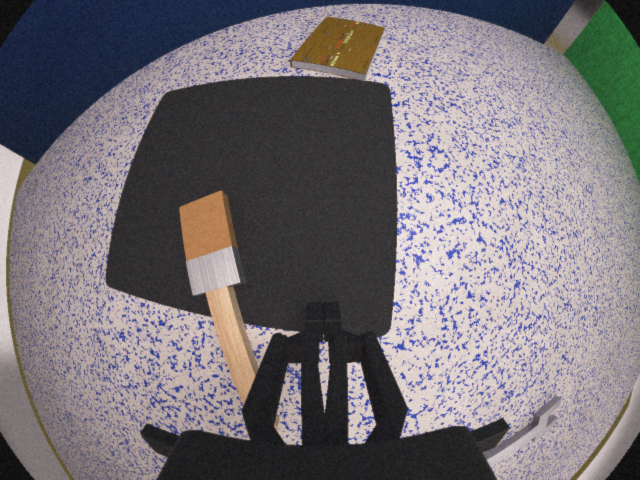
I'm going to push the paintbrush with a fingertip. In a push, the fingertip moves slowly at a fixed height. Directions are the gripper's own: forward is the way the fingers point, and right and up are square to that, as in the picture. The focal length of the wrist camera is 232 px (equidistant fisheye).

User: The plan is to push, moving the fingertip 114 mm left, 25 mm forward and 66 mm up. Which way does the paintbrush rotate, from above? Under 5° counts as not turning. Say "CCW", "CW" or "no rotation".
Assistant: CCW
